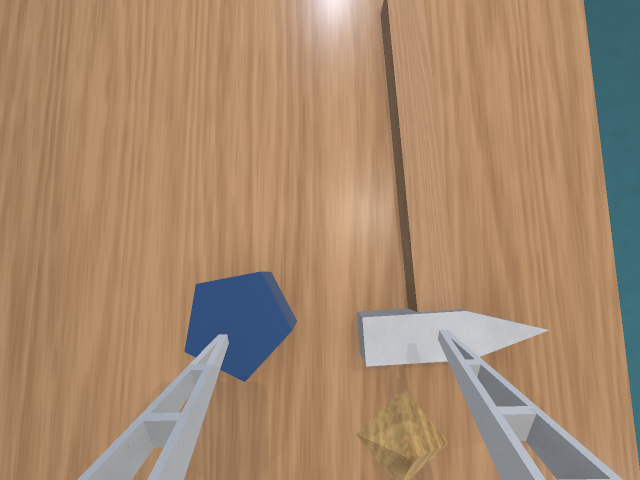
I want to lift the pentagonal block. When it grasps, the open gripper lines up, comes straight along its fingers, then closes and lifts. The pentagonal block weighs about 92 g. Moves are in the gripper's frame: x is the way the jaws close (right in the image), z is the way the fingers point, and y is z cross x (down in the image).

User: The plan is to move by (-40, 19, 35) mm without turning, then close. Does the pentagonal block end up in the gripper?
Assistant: Yes

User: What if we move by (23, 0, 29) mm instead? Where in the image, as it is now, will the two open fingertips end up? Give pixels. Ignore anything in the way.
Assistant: (281, 302) and (459, 299)

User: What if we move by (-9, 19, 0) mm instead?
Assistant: (215, 367) and (415, 363)

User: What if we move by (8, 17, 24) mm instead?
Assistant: (257, 333) and (433, 329)

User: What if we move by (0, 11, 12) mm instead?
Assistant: (237, 339) and (427, 335)

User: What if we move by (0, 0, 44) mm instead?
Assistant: (247, 289) and (413, 286)

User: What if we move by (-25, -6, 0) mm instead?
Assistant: (175, 329) and (389, 325)
